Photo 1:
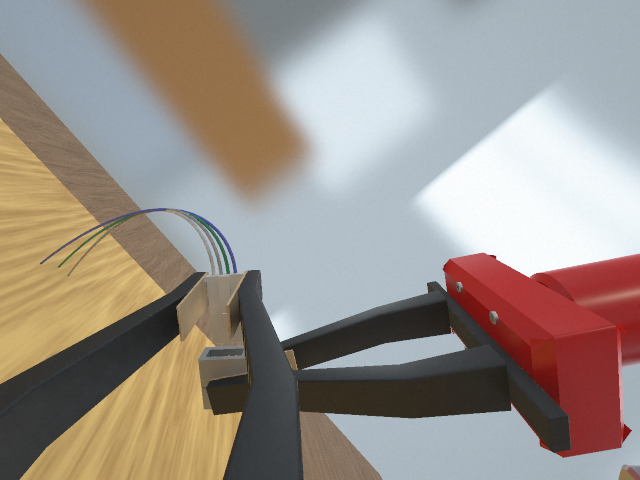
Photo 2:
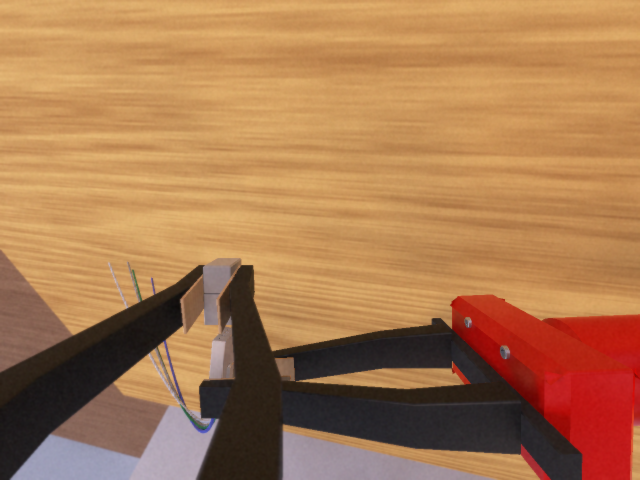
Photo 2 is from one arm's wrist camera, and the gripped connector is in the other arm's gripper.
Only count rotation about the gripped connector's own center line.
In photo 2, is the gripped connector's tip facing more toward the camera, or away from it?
Toward
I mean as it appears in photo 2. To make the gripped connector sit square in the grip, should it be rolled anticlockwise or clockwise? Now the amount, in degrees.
Anticlockwise, 5.2 degrees
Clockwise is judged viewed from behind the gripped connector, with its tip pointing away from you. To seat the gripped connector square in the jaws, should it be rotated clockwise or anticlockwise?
Clockwise
